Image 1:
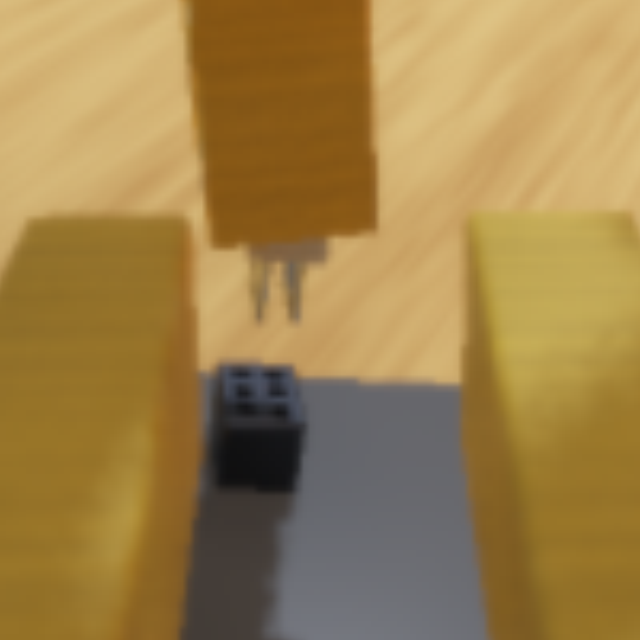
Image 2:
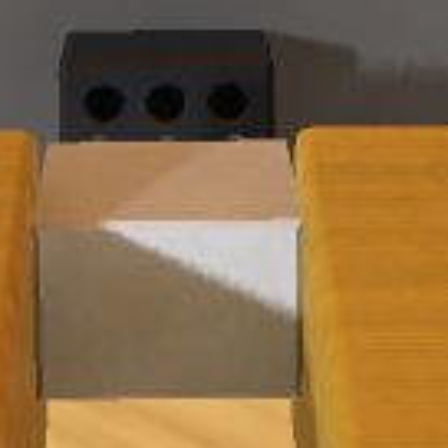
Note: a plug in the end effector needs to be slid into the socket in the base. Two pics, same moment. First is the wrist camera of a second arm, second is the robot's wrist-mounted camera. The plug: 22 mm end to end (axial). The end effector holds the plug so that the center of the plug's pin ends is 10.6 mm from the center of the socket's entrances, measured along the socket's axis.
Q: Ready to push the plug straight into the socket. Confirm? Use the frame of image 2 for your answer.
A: Yes. It's lined up and straight, so slide it straight in.
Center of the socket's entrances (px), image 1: (260, 390)
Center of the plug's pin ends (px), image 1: (272, 303)
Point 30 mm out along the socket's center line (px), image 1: (292, 130)
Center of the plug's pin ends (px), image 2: (167, 180)
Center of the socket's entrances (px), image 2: (166, 134)
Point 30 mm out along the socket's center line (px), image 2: (168, 296)
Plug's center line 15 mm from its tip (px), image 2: (168, 263)
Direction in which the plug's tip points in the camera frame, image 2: [0.00, -0.26, 0.97]
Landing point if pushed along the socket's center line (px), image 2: (167, 132)
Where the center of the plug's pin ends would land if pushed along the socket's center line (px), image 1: (261, 390)
